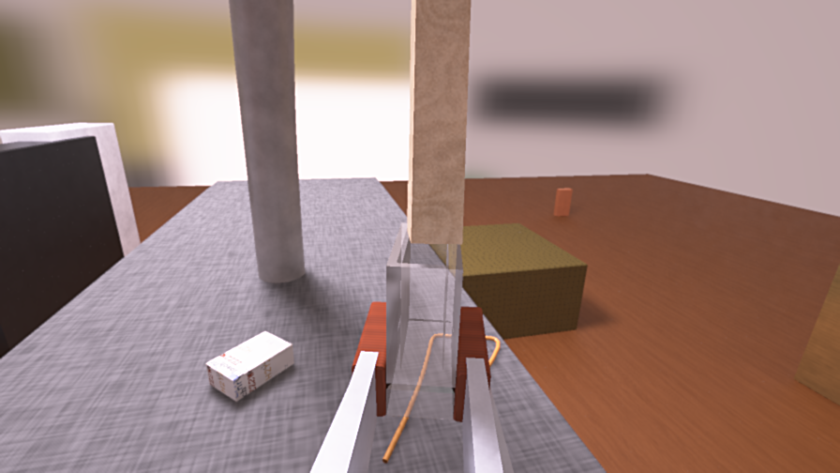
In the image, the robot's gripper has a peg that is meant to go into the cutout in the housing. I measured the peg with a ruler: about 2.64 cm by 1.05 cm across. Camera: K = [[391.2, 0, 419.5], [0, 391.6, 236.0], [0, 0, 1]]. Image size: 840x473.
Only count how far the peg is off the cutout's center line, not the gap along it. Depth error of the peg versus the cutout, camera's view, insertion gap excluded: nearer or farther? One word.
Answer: nearer
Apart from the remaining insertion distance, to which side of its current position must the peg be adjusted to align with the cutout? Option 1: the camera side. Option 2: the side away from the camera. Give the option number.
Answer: 2
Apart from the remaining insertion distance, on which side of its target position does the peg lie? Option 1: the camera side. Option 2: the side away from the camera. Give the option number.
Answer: 1
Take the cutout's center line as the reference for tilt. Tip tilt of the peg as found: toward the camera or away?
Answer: As found, the tip is tilted 12.1° toward the camera.
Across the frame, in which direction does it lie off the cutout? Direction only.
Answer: right
